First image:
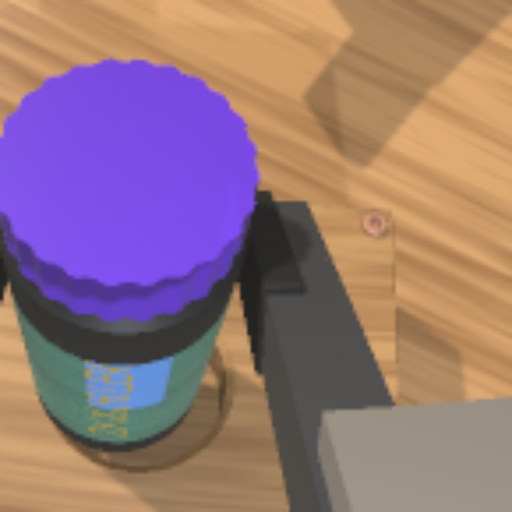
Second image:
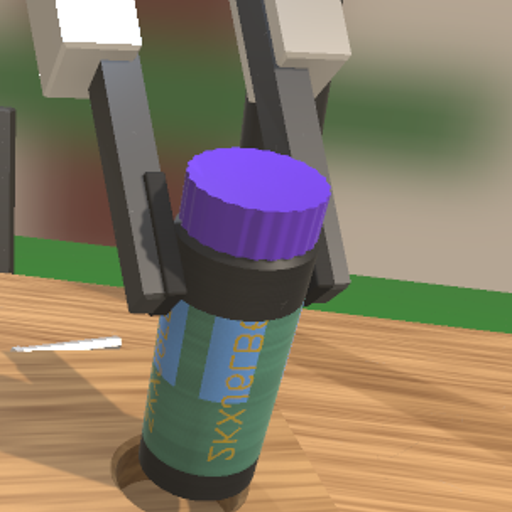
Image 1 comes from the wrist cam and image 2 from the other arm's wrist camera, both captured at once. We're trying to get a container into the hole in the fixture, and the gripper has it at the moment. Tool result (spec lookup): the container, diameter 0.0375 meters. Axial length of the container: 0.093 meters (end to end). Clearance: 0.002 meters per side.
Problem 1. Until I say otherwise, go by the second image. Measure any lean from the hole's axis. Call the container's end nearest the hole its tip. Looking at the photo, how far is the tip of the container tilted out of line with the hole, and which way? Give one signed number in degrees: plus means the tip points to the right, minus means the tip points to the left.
2°
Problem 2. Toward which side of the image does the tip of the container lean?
Right
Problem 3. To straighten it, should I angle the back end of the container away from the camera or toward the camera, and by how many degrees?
Away from the camera, 2 degrees
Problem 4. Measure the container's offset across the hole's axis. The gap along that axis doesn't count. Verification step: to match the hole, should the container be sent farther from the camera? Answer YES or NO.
NO
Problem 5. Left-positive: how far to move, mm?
4.1 mm
